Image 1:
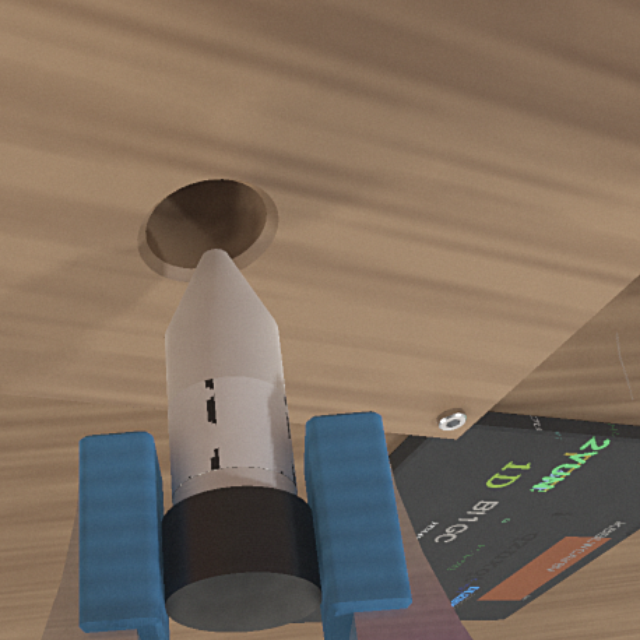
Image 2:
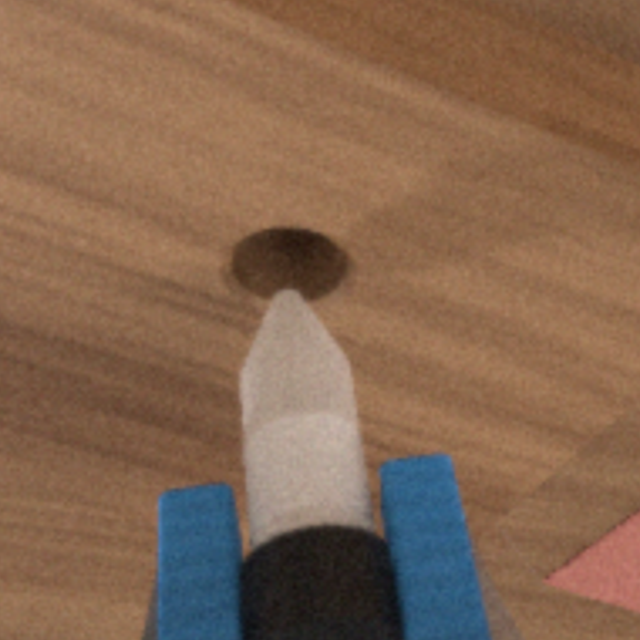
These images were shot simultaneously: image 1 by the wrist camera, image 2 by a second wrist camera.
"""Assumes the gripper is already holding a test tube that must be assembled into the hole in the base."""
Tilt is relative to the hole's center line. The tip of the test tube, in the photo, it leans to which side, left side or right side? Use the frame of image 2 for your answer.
left
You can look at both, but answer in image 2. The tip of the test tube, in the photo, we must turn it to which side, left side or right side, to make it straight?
right
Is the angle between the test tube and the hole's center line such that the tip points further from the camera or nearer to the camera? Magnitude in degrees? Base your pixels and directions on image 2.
1 degree further
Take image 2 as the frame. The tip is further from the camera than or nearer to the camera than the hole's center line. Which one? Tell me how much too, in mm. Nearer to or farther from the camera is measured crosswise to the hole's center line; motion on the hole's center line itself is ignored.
0 mm
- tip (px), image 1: [214, 258]
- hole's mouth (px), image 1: [208, 233]
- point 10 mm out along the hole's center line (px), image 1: [227, 306]
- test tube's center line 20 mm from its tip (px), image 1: [228, 419]
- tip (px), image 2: [287, 297]
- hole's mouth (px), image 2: [288, 273]
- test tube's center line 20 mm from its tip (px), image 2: [304, 457]
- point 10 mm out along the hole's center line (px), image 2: [283, 345]
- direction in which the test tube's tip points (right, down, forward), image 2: [-0.13, -0.62, 0.78]
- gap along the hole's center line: 3 mm
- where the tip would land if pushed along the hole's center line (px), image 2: [288, 273]
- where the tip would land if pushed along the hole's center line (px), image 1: [208, 233]
